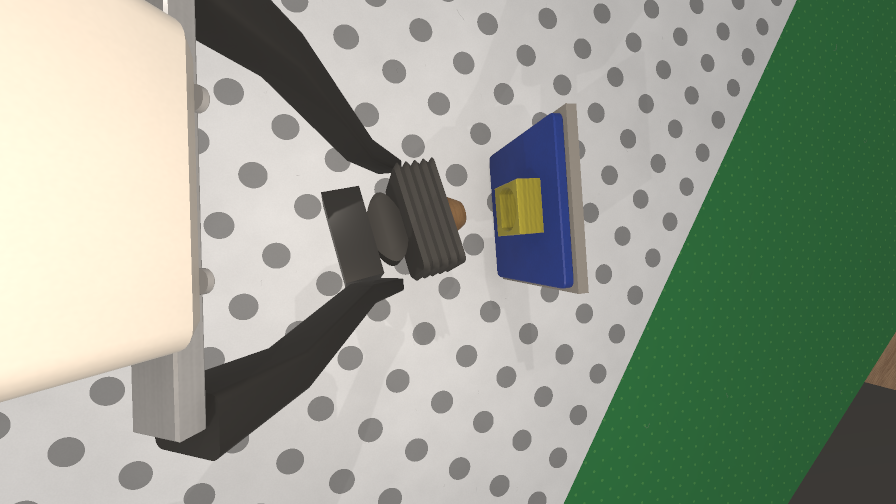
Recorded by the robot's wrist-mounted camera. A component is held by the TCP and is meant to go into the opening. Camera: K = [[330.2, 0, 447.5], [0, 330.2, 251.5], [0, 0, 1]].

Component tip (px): (460, 213)
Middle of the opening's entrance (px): (506, 209)
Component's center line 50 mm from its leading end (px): (366, 234)
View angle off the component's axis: 65.7 degrees
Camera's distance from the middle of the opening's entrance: 17.9 cm
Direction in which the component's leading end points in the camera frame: [0.90, -0.24, 0.35]
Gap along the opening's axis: 24.1 mm
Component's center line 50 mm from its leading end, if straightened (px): (362, 218)
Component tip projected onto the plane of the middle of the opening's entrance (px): (502, 211)
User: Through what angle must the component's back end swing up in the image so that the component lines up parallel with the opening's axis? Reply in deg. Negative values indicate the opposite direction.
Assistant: 8.7
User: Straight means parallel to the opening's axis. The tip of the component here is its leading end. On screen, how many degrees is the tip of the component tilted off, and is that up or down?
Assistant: 8.7°, up
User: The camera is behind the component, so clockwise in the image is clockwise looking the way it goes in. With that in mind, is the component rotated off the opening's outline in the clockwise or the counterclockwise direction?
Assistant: It's rotated off in the counterclockwise direction.
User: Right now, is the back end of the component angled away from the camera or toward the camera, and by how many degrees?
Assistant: Toward the camera, 7.1 degrees
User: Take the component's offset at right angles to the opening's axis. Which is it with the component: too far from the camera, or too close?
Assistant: Too far from the camera, 4.5 mm.
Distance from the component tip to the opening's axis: 4.6 mm
